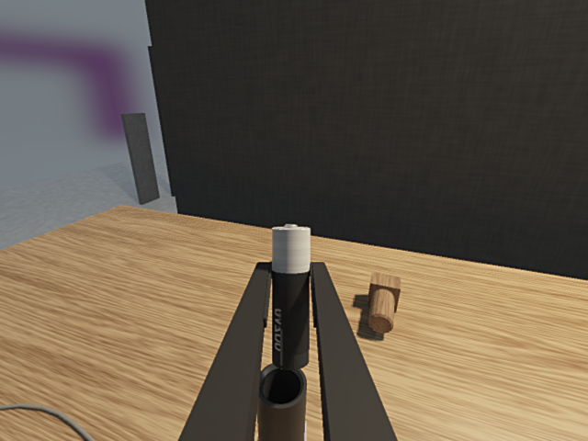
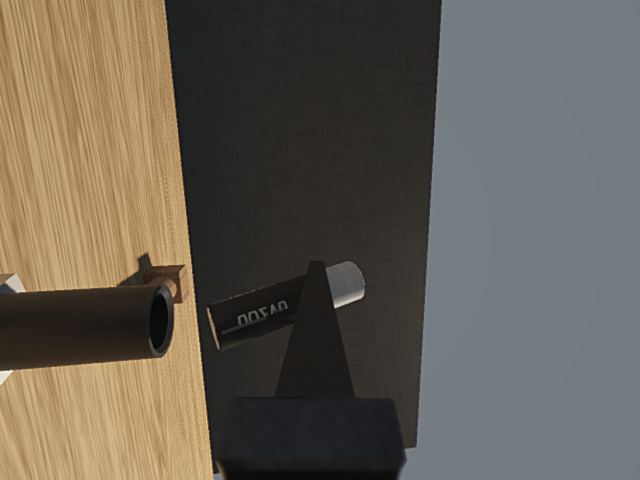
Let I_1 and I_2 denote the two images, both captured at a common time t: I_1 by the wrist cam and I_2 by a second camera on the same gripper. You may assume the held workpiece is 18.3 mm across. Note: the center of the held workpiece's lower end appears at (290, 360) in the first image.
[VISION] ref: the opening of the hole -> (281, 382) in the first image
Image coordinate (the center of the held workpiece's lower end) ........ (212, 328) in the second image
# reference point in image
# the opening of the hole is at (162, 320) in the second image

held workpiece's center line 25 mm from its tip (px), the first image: (290, 309)
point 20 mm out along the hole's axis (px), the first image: (281, 354)
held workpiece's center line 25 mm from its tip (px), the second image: (274, 307)
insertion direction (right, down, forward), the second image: [-0.99, 0.04, -0.13]
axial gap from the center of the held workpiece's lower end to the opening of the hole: 17.7 mm
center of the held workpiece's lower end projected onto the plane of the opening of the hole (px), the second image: (164, 331)
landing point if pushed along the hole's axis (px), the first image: (290, 385)
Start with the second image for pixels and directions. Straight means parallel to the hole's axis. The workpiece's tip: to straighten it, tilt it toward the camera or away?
Away, by 15°.
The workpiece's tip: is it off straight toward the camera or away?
Toward, by 15°.
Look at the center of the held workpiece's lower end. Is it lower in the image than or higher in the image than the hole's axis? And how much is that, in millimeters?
4.3 mm lower
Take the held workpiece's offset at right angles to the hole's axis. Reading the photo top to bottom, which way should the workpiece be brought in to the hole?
Toward the top
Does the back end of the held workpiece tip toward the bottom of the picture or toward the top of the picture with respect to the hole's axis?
up
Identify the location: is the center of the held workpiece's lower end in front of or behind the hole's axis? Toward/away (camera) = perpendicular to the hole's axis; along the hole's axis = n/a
behind
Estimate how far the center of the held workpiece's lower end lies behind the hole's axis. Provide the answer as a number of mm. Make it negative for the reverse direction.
2.1
